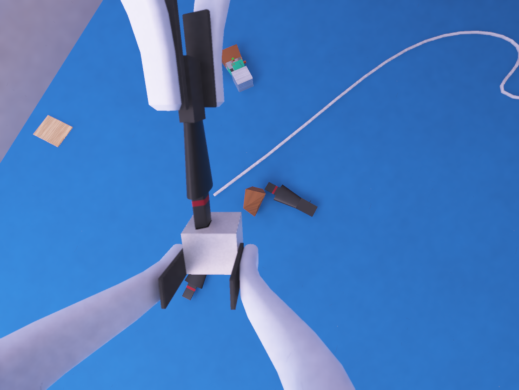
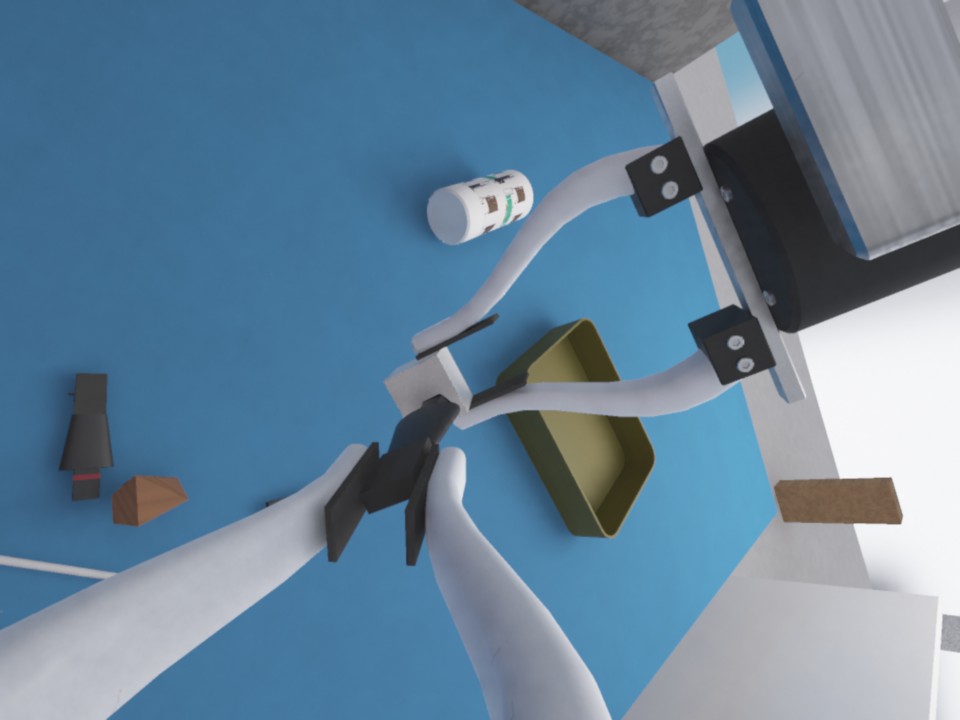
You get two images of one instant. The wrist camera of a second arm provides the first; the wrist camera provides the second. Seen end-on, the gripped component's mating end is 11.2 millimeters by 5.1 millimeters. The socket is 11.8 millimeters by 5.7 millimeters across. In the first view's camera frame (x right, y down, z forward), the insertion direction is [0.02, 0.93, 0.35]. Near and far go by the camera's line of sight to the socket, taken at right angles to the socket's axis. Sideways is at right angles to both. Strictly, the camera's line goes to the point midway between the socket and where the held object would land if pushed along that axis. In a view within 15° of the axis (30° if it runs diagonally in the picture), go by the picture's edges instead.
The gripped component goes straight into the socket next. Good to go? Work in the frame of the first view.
Not yet. Roll the gripped component 4.2° anticlockwise, as seen from its tail end. Then guide it straight in.
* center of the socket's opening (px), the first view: (204, 223)
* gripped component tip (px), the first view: (204, 222)
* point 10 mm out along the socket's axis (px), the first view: (202, 203)
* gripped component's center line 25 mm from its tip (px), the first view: (198, 169)
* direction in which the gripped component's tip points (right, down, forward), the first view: [0.02, 0.93, 0.36]
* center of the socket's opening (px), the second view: (434, 404)
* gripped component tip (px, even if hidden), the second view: (435, 404)
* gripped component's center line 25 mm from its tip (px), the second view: (422, 429)
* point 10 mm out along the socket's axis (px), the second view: (430, 413)
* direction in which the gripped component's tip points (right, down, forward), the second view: [0.06, -0.21, 0.98]
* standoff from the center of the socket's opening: 0.4 mm
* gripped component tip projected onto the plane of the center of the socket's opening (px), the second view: (435, 404)
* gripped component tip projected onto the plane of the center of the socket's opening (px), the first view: (204, 223)
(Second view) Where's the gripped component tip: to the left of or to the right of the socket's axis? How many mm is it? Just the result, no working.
right, 0.1 mm
